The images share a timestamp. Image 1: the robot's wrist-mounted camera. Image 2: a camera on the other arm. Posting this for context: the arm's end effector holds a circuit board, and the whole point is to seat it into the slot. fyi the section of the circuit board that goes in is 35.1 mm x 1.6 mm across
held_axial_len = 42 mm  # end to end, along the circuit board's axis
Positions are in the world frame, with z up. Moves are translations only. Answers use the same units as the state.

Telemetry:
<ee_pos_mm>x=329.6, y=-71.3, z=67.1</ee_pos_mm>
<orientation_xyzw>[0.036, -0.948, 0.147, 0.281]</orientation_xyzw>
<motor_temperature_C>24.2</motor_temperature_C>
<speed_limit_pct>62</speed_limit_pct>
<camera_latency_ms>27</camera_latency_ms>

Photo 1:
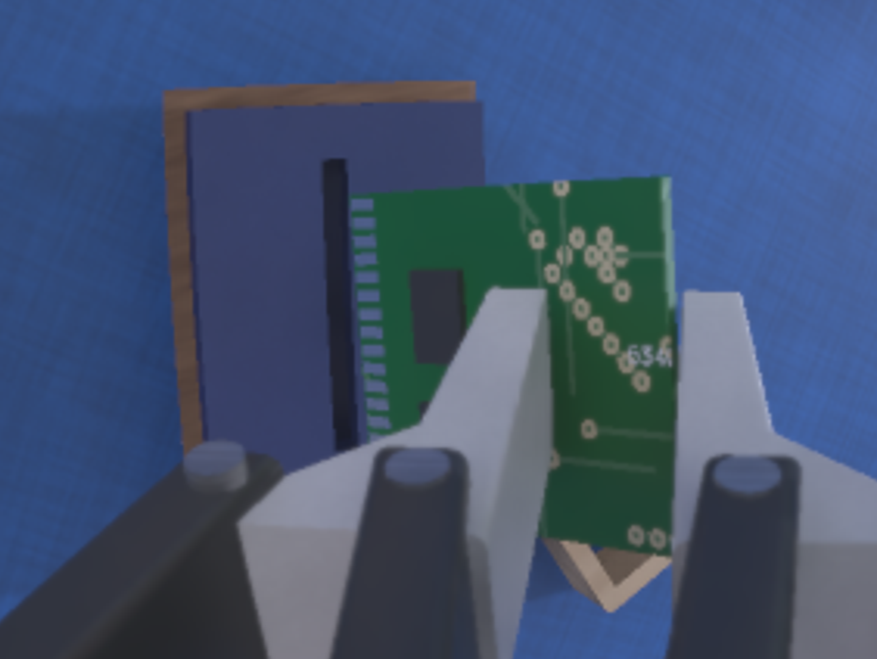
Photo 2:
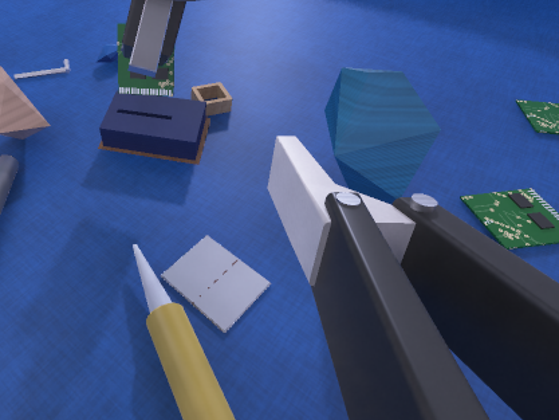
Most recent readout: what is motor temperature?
24.2 C
